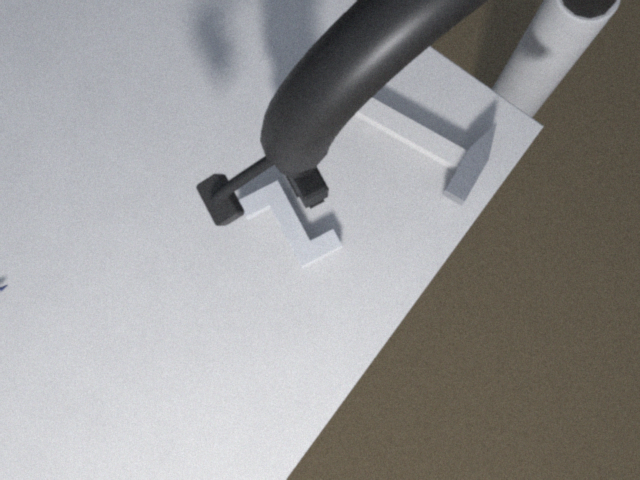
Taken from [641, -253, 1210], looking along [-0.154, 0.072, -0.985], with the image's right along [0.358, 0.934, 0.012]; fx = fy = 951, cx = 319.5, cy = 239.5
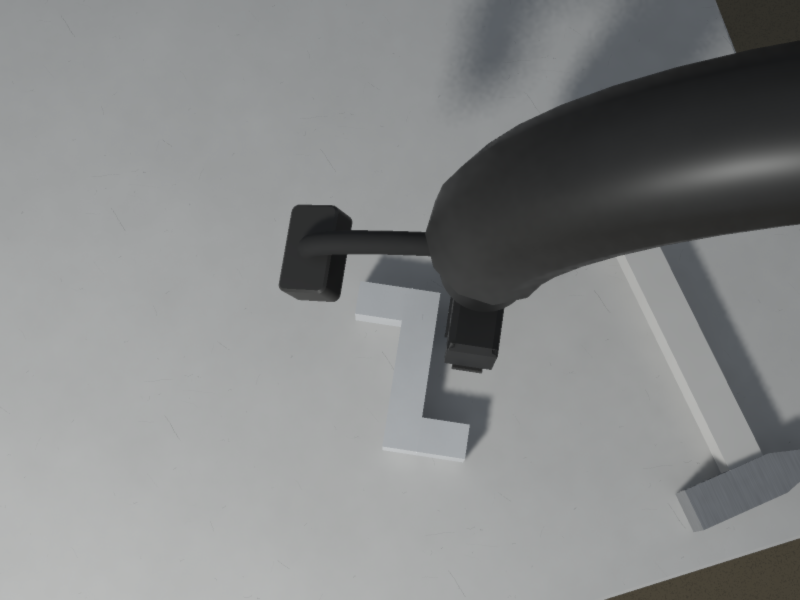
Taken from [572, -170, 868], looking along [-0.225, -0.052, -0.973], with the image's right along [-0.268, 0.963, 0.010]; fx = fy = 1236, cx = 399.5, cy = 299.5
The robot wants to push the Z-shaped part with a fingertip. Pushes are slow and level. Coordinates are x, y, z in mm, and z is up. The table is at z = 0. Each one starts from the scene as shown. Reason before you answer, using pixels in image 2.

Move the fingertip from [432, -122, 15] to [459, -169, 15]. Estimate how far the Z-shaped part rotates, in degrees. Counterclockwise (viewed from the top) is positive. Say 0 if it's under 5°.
Center of mass: [411, 371]
Path: [506, 412] to [431, 432]
Looking along the push, its line passes 45 mm left of the center of mass.
Pushing on the left turns it clockwise.
Answer: -21

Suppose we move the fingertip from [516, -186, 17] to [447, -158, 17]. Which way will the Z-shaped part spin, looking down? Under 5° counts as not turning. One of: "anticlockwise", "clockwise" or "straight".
Center of mass: [411, 371]
Path: [385, 505] to [452, 419]
Looking along the push, its line passes 44 mm right of the center of mass.
Pushing on the right turns it counterclockwise.
Answer: anticlockwise

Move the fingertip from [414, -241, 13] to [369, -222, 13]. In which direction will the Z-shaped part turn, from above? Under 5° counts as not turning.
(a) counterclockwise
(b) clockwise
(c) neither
Center of mass: [411, 371]
Path: [350, 343] to [392, 291]
Looking along the push, its line passes 46 mm left of the center of mass.
Pushing on the left turns it clockwise.
Answer: b
